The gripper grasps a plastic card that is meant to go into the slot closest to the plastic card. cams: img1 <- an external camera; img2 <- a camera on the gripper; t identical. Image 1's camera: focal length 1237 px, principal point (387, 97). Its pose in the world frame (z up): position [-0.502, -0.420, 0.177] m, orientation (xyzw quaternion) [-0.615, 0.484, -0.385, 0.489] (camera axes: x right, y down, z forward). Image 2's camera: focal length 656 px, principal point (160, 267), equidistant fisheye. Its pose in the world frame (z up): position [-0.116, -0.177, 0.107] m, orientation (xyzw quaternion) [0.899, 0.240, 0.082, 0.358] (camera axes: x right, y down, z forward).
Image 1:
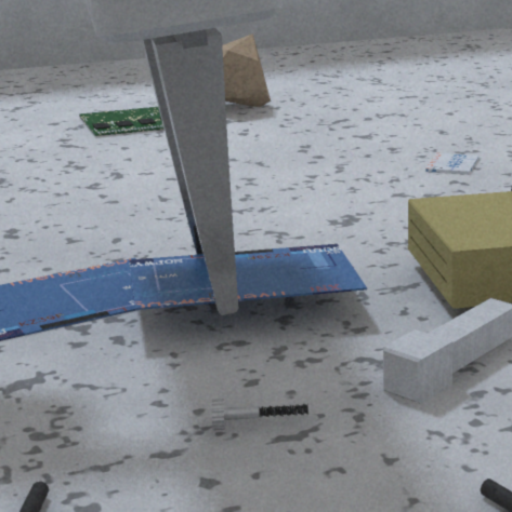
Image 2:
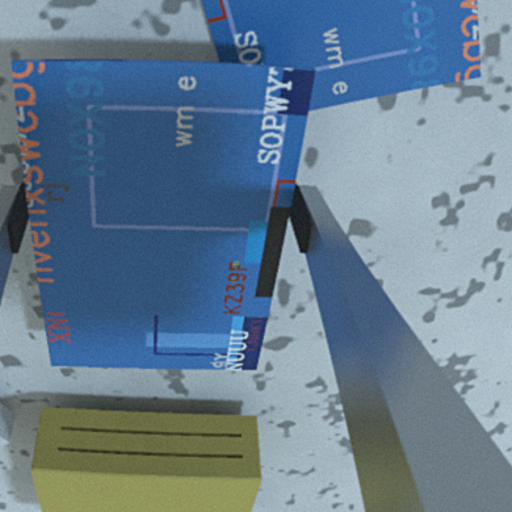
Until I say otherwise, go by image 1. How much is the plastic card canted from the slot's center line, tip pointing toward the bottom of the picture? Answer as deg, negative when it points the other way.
0

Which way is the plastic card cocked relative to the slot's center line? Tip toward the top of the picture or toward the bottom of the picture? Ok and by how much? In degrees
0°

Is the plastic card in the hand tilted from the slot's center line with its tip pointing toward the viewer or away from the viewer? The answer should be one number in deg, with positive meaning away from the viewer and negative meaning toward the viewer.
1

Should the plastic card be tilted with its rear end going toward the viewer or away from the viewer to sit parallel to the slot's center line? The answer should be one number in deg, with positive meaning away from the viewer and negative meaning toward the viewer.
1

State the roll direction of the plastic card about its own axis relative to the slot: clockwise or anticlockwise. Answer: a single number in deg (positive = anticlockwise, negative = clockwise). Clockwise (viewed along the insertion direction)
1
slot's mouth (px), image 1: (427, 258)
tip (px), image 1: (351, 265)
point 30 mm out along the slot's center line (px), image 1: (355, 265)
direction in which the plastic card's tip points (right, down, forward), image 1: [0.97, -0.05, 0.24]
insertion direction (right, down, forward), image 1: [0.97, -0.05, 0.23]
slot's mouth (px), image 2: (151, 432)
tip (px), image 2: (153, 367)
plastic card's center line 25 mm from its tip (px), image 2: (156, 302)
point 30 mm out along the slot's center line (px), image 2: (153, 371)
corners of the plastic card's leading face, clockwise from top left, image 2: (56, 364), (251, 367), (251, 370), (56, 366)
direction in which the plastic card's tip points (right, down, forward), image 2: [-0.03, 0.72, 0.69]
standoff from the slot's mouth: 31 mm
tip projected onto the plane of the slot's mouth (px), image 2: (151, 432)
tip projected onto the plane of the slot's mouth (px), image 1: (427, 258)
